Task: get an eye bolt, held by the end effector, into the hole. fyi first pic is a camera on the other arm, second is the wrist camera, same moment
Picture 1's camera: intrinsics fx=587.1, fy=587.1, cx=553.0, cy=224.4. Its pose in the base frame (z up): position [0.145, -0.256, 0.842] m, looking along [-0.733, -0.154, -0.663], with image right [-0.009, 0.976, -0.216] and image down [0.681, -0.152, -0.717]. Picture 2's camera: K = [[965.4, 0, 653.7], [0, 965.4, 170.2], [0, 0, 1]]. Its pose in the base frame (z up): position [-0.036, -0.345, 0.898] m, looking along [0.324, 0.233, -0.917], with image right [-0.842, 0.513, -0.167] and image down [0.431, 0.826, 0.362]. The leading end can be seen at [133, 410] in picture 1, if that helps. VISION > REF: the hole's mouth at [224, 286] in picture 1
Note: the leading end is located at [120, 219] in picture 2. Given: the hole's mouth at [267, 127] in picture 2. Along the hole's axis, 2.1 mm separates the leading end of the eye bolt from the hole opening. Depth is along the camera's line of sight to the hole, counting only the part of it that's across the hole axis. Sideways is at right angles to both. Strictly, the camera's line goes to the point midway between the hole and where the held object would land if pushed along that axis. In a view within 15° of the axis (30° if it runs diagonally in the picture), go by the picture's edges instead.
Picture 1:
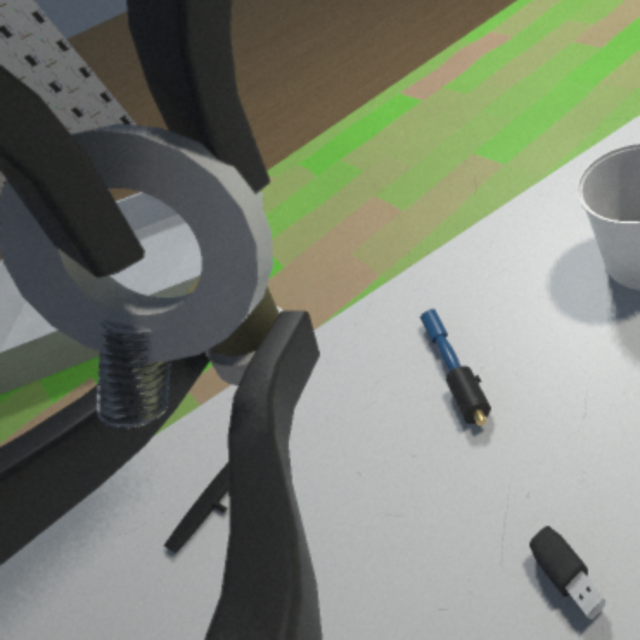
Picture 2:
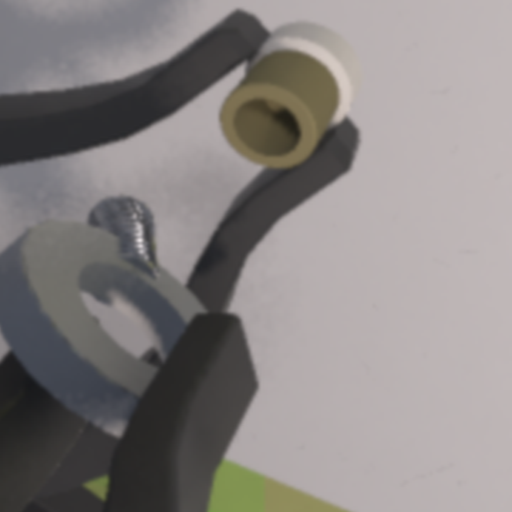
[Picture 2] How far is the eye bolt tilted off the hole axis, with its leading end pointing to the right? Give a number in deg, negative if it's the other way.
-19.7
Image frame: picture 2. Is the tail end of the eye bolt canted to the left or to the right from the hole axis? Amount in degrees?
19.7° right
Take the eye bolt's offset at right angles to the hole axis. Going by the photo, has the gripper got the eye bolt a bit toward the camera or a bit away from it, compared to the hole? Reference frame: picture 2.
A bit away from the camera, 30.3 mm.
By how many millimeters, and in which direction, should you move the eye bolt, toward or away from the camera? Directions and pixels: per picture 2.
30.3 mm toward the camera
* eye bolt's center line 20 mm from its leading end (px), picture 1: [139, 306]
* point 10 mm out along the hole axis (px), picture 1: [206, 251]
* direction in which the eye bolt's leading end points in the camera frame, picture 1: [-0.26, 0.92, 0.30]
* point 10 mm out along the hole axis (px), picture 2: [244, 158]
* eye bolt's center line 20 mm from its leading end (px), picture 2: [123, 287]
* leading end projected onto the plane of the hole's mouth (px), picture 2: [126, 212]
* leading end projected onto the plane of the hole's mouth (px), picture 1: [138, 417]
